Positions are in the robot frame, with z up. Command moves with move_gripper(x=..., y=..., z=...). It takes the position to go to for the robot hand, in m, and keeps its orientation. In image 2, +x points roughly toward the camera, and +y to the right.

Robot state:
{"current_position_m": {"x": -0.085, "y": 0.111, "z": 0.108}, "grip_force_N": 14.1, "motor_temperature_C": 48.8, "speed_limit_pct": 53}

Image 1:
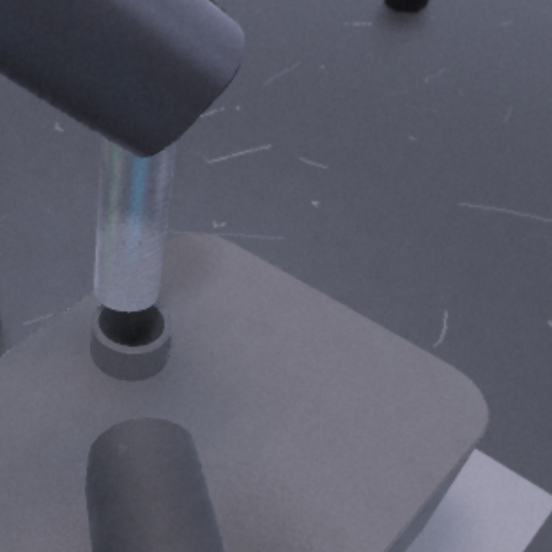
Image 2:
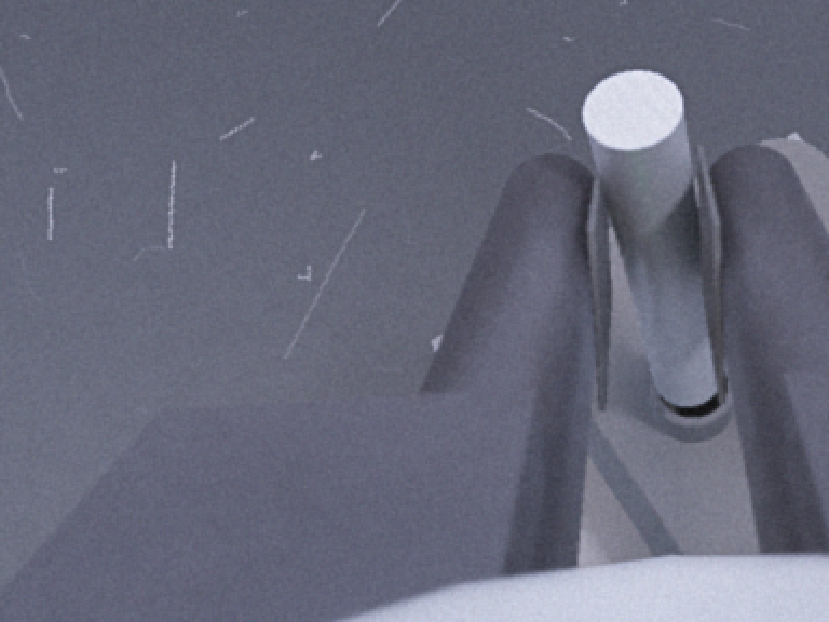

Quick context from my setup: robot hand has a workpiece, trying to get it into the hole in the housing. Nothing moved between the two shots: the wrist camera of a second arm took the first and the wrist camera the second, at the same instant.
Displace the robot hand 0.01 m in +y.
move_gripper(x=-0.085, y=0.121, z=0.108)
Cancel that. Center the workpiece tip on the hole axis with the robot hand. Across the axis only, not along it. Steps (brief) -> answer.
Now at {"x": -0.085, "y": 0.111, "z": 0.108}
Move by {"x": -0.001, "y": 0.001, "z": 0.000}
x: -0.085 - 0.001 = -0.086
y: 0.111 + 0.001 = 0.112
z: 0.108 + 0.000 = 0.108
=> move_gripper(x=-0.086, y=0.112, z=0.108)
